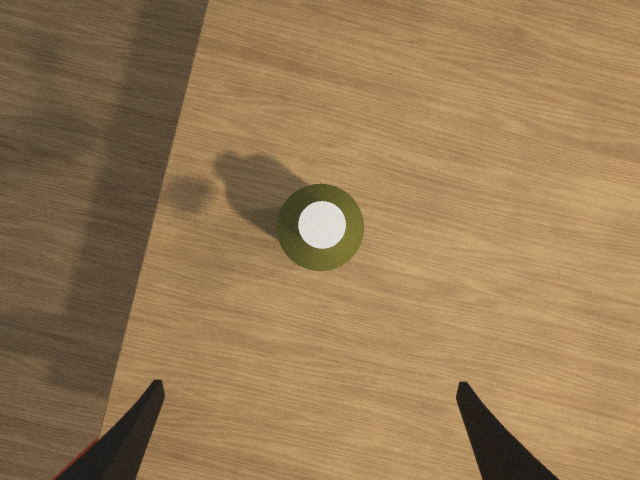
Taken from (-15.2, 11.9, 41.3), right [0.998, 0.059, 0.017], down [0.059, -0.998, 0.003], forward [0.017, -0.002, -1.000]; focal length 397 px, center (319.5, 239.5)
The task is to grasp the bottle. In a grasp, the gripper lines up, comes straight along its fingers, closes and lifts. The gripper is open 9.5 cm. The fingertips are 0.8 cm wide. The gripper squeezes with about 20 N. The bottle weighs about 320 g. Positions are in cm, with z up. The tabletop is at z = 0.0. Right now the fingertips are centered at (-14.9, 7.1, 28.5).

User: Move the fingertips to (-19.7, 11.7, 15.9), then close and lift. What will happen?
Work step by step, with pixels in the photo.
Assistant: Open fingertips: (166, 237) and (315, 239)
Their height above the table: 15.9 cm
Way in: a finger hits the bottle at (319, 248).
Answer: A finger hits the bottle on the way in.
